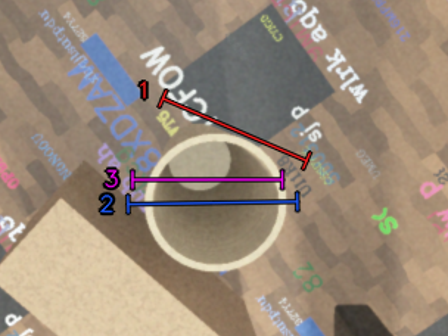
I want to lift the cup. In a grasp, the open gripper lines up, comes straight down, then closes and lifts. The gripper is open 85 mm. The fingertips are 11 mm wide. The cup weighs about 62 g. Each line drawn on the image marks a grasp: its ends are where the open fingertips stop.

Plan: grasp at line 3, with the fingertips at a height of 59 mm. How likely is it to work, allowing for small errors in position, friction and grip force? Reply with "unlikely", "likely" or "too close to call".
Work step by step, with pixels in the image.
Open fingertips: [132, 179] and [282, 179]
Way in: clear.
The fingers overlap it by 41 mm from their tips.
Width at the pads: 63 mm
Once gripped, the pads press on it about 5° from head-on.
Weight: about 62 g
Center of mass: [205, 176], 2 mm horizontally from the middle of where it's gripped
The pads can hold that.
Answer: likely
